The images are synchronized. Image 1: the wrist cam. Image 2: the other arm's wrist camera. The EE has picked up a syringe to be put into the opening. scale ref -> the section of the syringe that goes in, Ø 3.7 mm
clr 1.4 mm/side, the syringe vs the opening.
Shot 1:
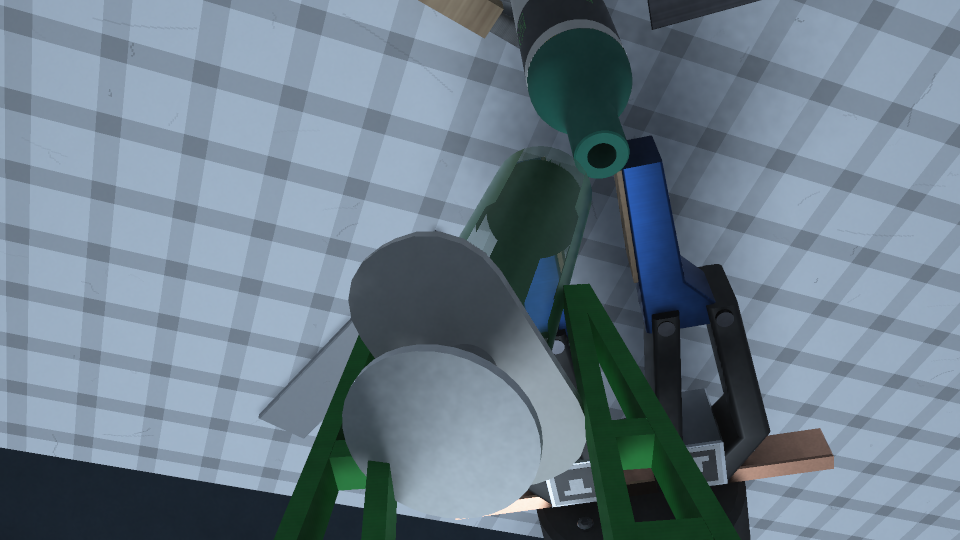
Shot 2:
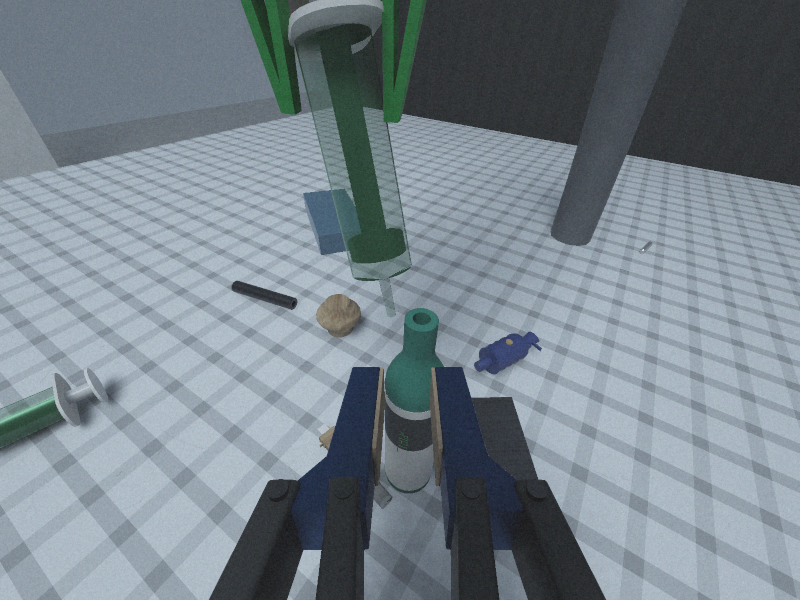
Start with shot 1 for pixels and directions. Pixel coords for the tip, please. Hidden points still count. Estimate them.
(553, 165)
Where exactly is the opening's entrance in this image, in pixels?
(601, 156)
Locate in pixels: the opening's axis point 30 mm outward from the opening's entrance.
(626, 237)
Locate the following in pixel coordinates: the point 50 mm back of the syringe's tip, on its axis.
(512, 263)
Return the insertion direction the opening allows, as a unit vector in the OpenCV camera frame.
[-0.04, -0.63, 0.78]
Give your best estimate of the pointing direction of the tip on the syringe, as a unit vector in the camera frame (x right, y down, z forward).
[0.22, -0.44, 0.87]
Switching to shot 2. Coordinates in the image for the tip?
(391, 315)
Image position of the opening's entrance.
(421, 318)
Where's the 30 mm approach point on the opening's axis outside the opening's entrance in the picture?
(428, 244)
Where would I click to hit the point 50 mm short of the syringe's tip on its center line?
(360, 165)
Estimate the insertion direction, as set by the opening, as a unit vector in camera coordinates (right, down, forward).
[-0.04, 0.77, 0.63]
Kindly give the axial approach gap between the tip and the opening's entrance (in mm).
1 mm
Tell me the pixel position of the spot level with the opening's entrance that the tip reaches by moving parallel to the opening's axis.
(391, 316)
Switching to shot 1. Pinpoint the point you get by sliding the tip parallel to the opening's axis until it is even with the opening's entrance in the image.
(553, 164)
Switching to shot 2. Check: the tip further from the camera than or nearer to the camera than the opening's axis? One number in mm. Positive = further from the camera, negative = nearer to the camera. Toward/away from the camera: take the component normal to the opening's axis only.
0
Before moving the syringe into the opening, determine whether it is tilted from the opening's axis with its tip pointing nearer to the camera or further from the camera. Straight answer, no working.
Nearer
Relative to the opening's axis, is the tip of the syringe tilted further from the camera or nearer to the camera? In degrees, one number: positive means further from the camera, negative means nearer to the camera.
-15
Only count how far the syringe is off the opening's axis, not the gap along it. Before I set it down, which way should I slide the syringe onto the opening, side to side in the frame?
Right
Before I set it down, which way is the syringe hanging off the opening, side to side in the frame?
Left
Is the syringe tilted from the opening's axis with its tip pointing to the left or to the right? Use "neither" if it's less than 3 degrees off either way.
Right
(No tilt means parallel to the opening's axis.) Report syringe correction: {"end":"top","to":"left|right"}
{"end":"top","to":"right"}
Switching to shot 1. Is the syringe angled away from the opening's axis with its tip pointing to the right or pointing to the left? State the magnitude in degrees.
Right, 11 degrees
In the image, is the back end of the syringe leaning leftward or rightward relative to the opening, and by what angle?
Leftward, 11°
